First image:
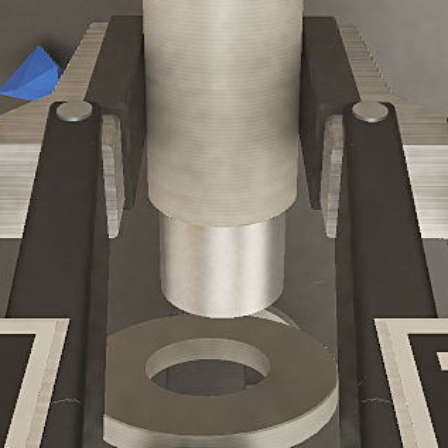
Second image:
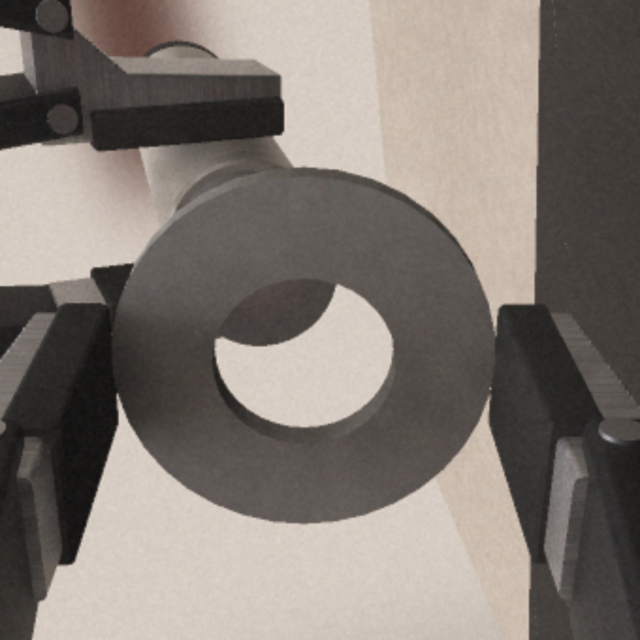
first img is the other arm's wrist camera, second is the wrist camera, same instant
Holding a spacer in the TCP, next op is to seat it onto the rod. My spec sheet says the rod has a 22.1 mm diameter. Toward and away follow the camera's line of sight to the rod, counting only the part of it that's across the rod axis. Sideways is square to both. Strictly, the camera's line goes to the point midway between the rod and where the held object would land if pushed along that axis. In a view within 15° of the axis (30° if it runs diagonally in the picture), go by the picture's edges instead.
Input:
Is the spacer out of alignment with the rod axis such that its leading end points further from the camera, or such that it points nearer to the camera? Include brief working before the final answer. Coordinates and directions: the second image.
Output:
Leading end at x=304, y=349
10 mm back along its center line: x=304, y=383
If it were straight, that would be at x=320, y=383
The difference has a component of 5.8 px nearer to the camera
At about 6.97 px/mm, that's 5.8 / 6.97 = 0.8 mm
Its tail end leans asin(0.8 / 10) = 5° that way, so its leading end points further from the camera
Final answer: further
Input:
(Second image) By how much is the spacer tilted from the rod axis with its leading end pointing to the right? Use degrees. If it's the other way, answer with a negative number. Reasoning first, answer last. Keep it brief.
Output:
Leading end at x=304, y=349
10 mm back along its center line: x=304, y=383
If it were straight, that would be at x=320, y=383
The difference has a component of 14.7 px to the left
At about 8.02 px/mm, that's 14.7 / 8.02 = 1.8 mm
Its tail end leans asin(1.8 / 10) = 10° that way, so its leading end points to the right
Final answer: 10
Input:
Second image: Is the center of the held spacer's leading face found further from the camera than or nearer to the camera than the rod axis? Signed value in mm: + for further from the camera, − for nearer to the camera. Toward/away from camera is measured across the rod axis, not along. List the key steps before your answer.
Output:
The second image: leading end at x=304, y=349, rod at x=264, y=277
The first image: leading end at x=207, y=364, rod at x=222, y=281
Let g be the gap along the axis, d the offset away from the second image's camera, and s the offset to the right in the second image
s ≈ 0.8 mm
In the second image it looks 10.8 mm out along the axis: 0.4 g + 0.92 d - 0.01 s = 10.8
In the first image it looks 15.4 mm out along the axis: 0.84 g - 0.21 d - 0.49 s = 15.4
Solving: g = 19.6 mm, d = 3.2 mm
Final answer: 3.2
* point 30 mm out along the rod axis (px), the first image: x=221, y=417
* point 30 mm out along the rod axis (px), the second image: x=305, y=367
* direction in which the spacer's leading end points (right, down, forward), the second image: [-0.02, -0.46, 0.89]
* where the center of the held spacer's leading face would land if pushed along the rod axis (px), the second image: x=277, y=294
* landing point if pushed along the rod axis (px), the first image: x=207, y=275
